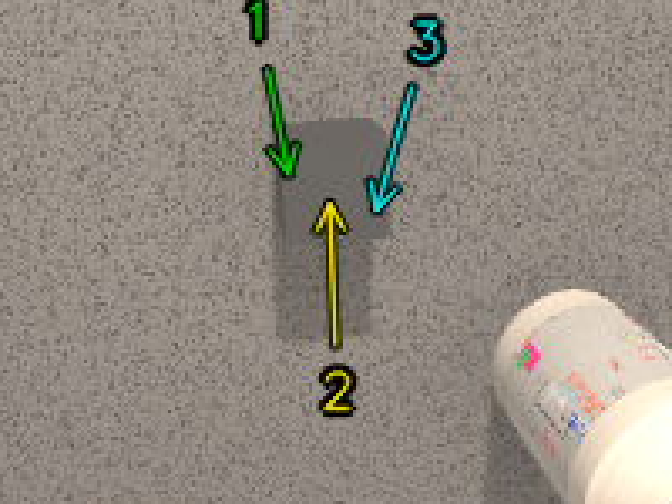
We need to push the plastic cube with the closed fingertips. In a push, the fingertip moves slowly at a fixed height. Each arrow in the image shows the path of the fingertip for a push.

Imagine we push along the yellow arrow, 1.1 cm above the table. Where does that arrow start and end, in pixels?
From (335, 345) to (329, 203)

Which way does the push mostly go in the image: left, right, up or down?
up

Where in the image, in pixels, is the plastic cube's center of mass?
(329, 178)

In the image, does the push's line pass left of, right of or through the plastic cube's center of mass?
Through it

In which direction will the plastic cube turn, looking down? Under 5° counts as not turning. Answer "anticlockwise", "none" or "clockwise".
none
